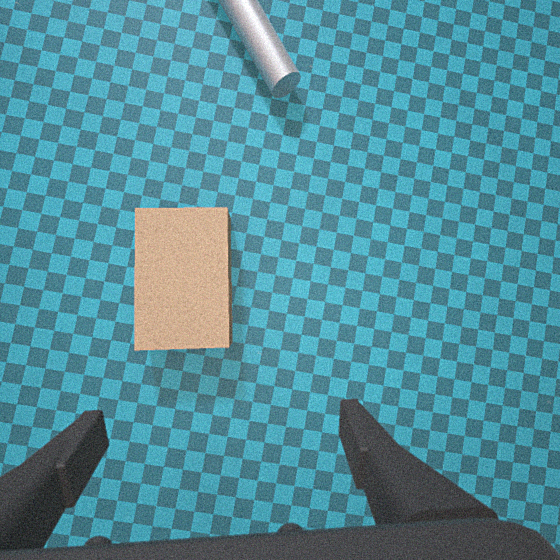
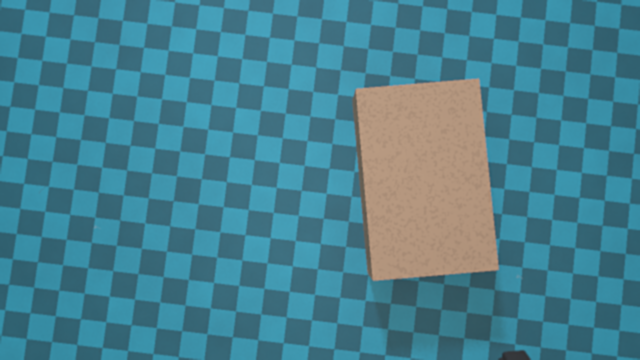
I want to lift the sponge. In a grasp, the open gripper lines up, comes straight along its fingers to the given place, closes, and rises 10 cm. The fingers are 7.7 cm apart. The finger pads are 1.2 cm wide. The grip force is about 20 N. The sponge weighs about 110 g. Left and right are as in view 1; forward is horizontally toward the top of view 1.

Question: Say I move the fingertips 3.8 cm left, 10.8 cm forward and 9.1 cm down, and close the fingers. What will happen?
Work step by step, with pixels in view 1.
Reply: Open fingertips: [119, 193] and [243, 193]
Their height above the table: 3.1 cm
Way in: clear.
Between the pads: nothing. They close 1.1 cm to the side of it.
Answer: The fingers miss it, and close on air.

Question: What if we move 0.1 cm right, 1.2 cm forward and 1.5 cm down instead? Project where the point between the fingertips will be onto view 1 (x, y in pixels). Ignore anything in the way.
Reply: [233, 374]

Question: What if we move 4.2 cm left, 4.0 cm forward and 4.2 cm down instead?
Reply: [144, 302]

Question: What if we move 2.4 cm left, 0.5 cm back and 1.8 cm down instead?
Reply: [168, 418]

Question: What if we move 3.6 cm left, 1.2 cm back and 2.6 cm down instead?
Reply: [142, 429]
